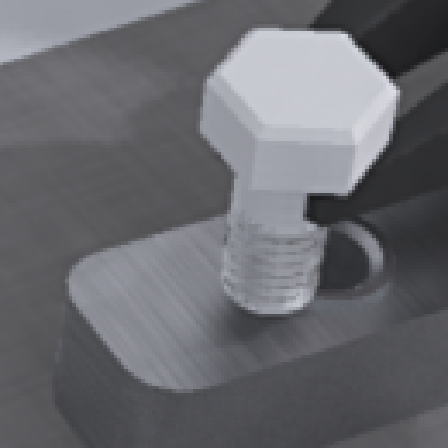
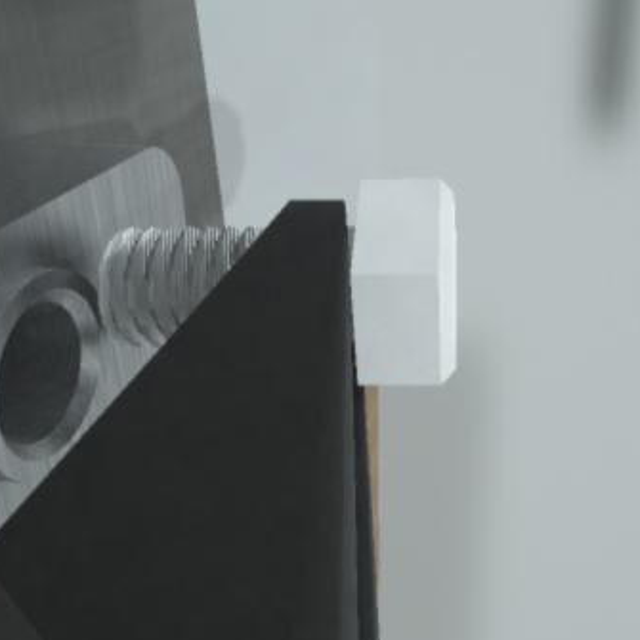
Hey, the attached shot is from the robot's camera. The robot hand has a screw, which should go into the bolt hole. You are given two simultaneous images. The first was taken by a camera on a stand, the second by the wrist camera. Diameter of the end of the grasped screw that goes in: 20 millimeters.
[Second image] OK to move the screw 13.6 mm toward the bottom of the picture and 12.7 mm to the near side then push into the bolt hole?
Not yet. Swing the screw's back end 4° toward the bottom of the picture and 2° to the near side, pivoting on its tip. Then make that move, and push it straight in.
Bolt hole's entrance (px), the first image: [324, 251]
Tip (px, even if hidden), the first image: [267, 281]
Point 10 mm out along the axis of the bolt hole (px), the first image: [333, 214]
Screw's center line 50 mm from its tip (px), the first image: [301, 93]
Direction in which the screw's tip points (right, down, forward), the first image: [-0.04, 0.68, 0.73]
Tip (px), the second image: [125, 286]
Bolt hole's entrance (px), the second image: [53, 372]
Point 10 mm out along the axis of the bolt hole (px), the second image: [121, 377]
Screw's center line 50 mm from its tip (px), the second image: [431, 284]
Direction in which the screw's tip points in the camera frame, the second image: [-1.00, 0.01, 0.00]
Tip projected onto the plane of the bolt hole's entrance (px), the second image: [112, 286]
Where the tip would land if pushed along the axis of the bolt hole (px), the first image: [266, 289]
